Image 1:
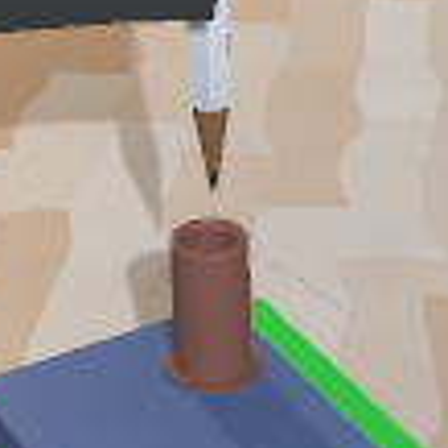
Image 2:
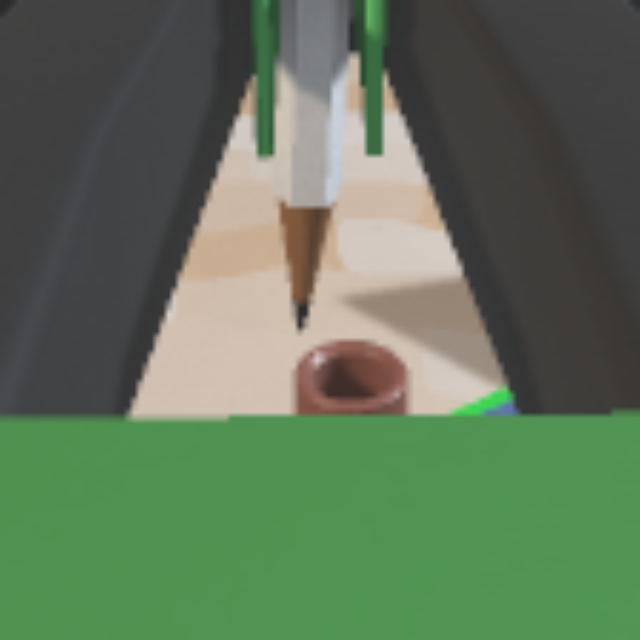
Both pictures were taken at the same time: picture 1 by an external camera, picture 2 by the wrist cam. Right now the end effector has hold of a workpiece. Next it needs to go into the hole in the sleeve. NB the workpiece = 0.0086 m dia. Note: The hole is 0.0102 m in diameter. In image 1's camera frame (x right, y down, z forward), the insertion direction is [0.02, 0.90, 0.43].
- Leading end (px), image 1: [213, 190]
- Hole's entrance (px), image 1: [209, 236]
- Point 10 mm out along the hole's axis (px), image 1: [207, 189]
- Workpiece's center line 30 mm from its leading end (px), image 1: [208, 50]
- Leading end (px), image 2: [300, 329]
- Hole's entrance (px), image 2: [351, 371]
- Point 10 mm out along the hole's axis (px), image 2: [351, 304]
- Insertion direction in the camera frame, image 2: [0.02, 0.94, 0.34]
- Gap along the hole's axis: 6 mm
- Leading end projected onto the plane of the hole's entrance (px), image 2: [301, 369]
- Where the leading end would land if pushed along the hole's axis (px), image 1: [214, 218]

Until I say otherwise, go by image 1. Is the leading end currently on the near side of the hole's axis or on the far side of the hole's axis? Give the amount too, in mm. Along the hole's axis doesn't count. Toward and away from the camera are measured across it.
Far side, 6 mm

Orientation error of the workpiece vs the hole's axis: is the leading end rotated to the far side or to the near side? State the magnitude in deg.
Far side, 3°
